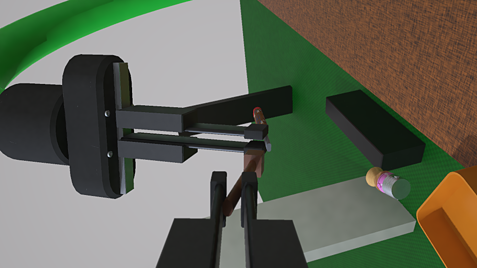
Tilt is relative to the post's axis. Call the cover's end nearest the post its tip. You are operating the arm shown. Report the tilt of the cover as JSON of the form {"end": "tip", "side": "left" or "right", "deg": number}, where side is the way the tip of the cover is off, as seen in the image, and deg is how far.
{"end": "tip", "side": "right", "deg": 12}
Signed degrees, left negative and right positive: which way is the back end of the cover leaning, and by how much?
-12°
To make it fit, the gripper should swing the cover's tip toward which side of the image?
Left
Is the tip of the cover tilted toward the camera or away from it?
away
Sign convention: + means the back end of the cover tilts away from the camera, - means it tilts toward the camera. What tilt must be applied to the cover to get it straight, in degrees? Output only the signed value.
+4
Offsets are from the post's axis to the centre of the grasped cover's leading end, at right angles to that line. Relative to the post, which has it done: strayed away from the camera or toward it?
away
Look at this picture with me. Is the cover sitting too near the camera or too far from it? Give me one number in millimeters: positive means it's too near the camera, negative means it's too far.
-3 mm
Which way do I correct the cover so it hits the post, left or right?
right
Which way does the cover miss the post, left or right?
left
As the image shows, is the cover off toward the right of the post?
No
